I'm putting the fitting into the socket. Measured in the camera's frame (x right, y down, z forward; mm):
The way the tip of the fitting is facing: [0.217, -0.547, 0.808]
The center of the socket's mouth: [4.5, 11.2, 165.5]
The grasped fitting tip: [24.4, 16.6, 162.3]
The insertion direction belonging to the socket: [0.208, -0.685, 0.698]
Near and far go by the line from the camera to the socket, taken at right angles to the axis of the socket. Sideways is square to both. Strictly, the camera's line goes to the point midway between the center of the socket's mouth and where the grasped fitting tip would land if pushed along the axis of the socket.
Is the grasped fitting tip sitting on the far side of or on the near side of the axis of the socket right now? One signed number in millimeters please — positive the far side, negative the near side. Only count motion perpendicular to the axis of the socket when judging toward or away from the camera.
0.3
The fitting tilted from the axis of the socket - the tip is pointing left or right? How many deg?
1° right
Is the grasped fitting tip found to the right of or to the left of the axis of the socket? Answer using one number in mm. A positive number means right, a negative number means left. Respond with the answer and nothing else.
20.8
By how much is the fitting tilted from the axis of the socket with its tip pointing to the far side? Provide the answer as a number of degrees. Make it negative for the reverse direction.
10
